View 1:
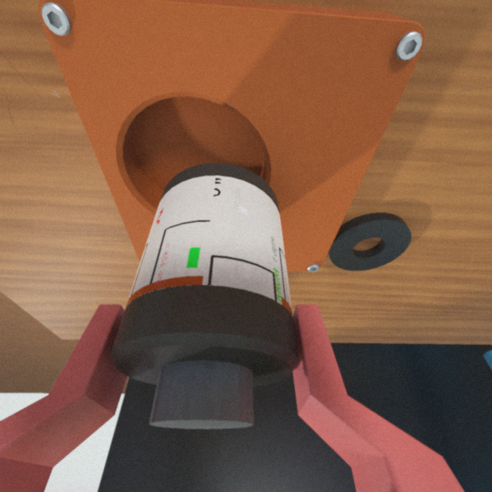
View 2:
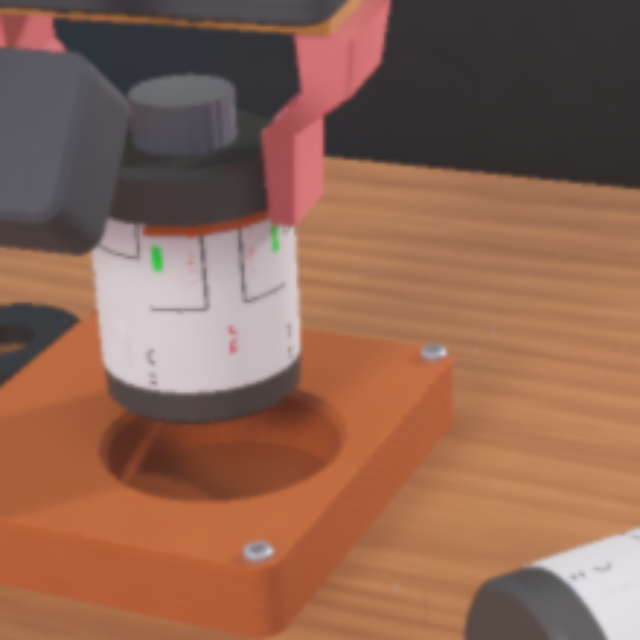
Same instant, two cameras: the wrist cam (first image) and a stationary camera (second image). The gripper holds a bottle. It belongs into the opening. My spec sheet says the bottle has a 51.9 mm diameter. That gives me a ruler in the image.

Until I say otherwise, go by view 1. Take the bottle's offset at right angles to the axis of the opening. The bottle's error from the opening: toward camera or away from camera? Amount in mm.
Away from camera, 10.6 mm.

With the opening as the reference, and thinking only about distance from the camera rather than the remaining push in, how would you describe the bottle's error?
Further from the camera than the target

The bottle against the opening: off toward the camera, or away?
away

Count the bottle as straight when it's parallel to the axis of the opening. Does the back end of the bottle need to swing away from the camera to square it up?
No

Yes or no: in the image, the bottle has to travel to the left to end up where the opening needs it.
Yes

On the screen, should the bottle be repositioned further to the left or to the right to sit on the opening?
It should be repositioned further to the left.
